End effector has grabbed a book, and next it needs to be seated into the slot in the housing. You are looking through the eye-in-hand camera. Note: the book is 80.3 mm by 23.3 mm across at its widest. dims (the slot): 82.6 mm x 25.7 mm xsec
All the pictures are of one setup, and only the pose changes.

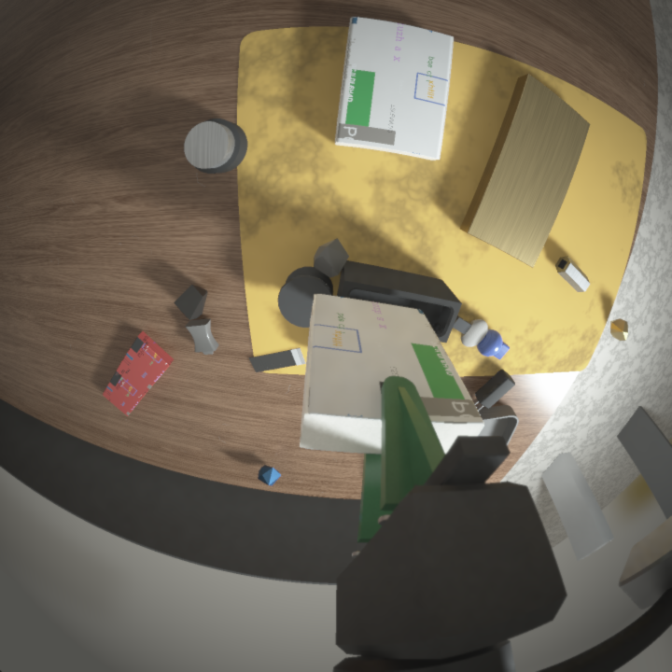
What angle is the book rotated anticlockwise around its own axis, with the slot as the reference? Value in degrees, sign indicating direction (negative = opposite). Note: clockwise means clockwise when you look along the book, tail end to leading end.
0

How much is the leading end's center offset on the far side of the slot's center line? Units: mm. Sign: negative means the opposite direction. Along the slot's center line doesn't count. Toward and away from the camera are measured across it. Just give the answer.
-12.4

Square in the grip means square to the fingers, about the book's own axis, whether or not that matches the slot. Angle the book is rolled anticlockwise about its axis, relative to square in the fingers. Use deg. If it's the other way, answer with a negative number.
0

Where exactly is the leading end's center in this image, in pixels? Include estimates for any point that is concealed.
[367, 315]

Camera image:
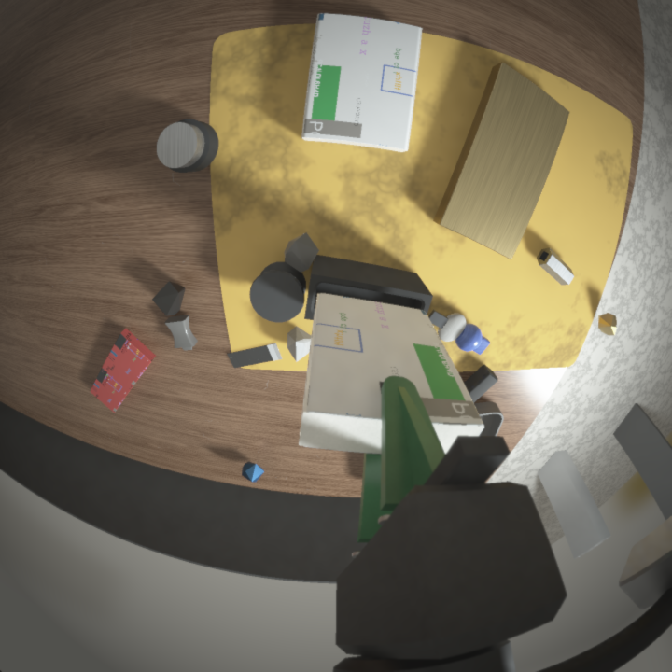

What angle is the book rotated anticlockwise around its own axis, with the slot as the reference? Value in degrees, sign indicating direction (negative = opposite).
0

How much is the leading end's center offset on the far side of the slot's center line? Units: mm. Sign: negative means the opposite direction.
0.1

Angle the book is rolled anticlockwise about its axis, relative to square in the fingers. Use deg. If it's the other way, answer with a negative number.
0

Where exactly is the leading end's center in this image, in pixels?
[370, 315]

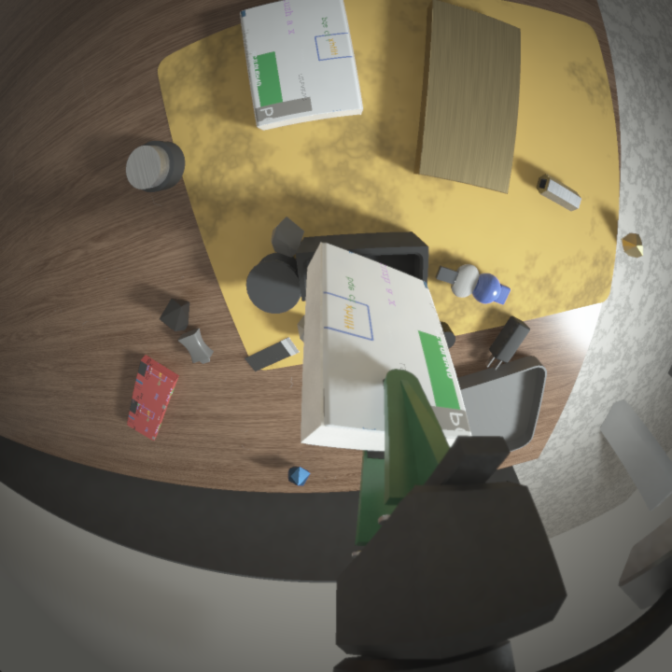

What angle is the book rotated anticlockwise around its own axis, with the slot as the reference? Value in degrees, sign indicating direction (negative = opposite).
-29

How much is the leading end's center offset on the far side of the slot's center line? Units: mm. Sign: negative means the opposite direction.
-4.0

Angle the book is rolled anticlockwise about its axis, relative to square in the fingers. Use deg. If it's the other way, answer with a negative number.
-14

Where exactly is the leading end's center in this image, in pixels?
[370, 275]

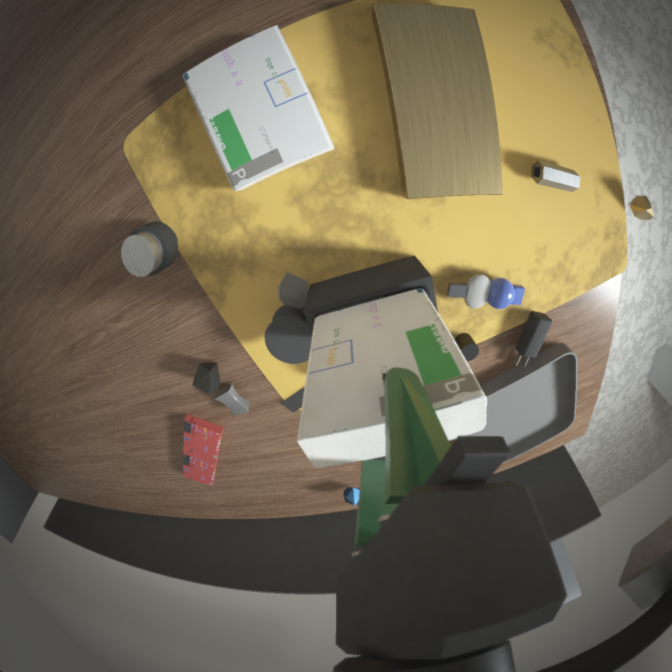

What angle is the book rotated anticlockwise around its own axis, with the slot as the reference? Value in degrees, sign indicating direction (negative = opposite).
0

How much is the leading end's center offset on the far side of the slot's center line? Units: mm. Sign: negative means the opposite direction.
-0.5

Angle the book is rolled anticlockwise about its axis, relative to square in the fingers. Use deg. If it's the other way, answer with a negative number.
28

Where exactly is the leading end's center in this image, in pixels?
[372, 316]

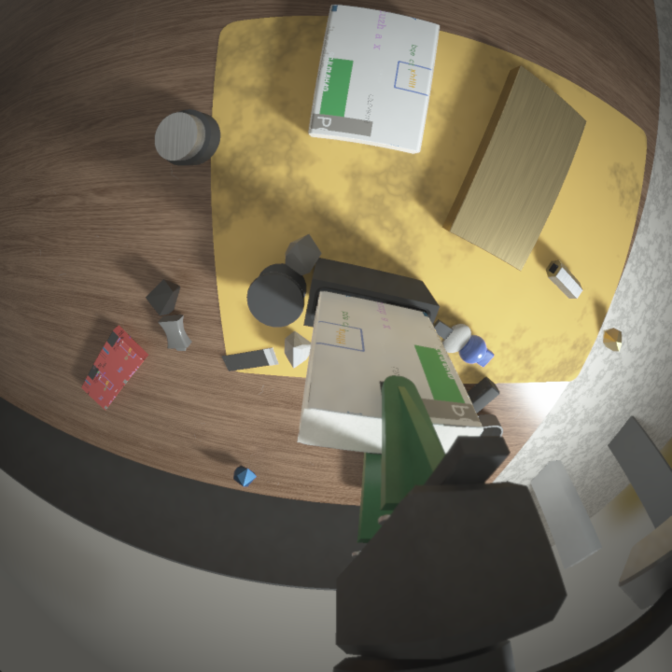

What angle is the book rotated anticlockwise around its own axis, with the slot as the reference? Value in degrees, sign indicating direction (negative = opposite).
0

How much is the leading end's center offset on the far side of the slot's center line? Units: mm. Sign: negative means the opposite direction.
0.0

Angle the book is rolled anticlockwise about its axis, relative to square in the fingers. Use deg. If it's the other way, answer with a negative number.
-2

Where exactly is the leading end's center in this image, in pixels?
[372, 316]

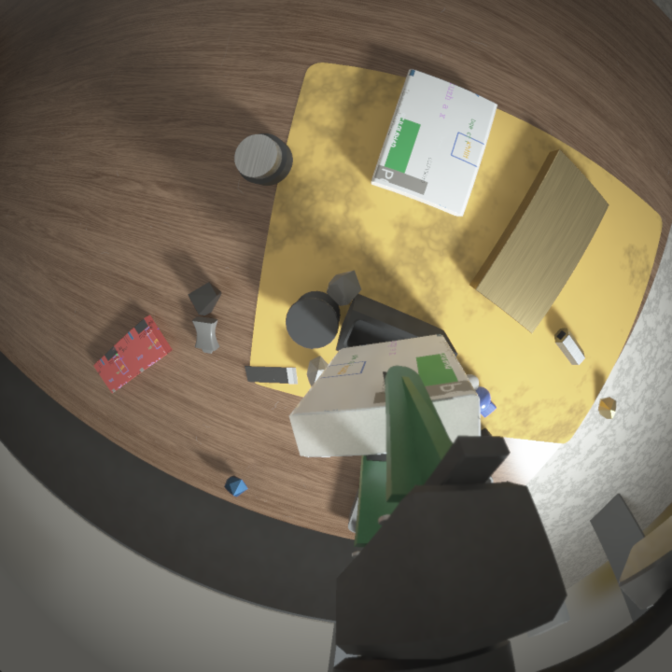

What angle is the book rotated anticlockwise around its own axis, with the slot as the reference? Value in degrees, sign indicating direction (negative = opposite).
34

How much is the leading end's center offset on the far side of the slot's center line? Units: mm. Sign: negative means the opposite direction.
-4.4

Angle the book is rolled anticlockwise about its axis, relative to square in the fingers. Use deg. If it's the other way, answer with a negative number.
25

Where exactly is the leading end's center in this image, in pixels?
[392, 356]

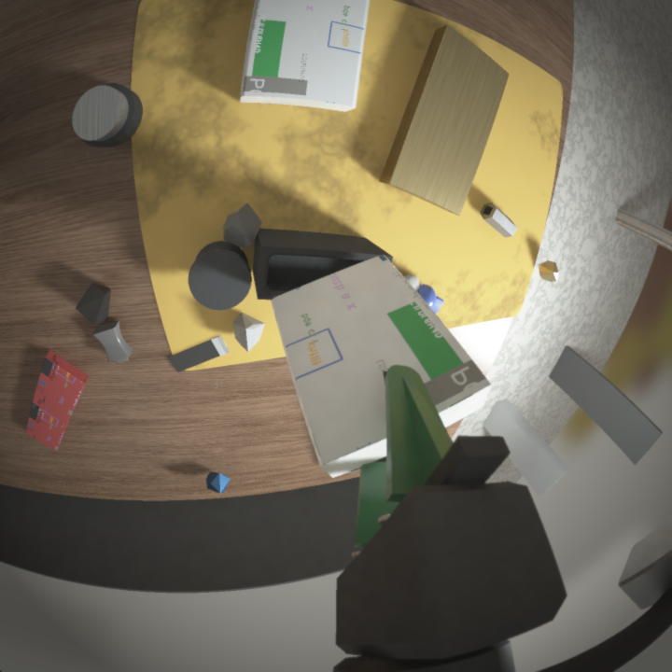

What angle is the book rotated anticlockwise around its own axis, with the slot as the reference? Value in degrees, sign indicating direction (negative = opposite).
28

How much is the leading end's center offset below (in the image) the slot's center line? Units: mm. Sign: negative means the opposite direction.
3.8

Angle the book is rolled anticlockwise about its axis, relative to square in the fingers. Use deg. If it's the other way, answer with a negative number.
28

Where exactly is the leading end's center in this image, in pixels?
[332, 288]

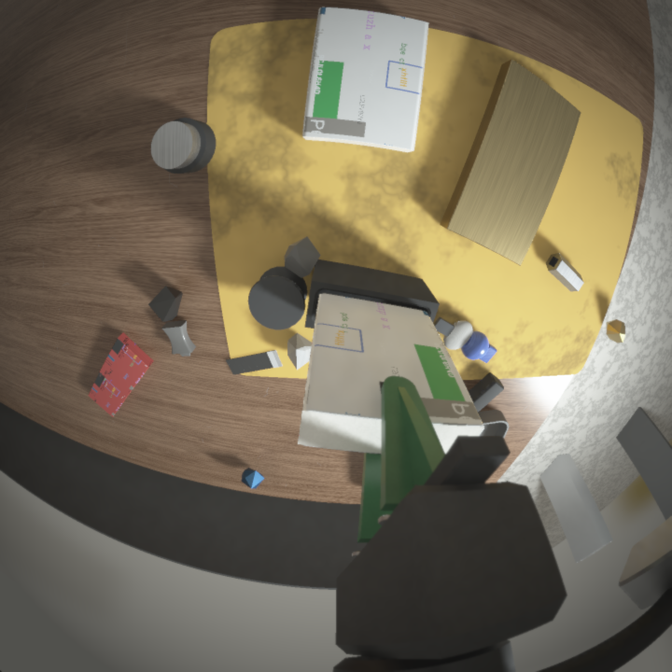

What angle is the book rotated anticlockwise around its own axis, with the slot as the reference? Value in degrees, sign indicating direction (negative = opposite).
0

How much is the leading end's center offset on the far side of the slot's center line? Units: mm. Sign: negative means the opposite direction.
0.0

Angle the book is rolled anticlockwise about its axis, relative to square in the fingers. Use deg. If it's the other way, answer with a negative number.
0

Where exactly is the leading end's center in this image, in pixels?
[372, 316]
